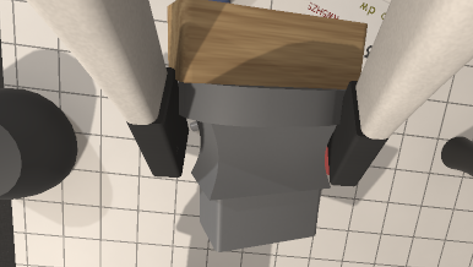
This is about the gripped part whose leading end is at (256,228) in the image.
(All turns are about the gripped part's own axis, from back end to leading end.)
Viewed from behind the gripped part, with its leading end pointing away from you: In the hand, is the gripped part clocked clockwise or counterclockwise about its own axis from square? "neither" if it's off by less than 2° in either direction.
Counterclockwise
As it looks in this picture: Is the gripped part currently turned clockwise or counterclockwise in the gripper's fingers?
Counterclockwise
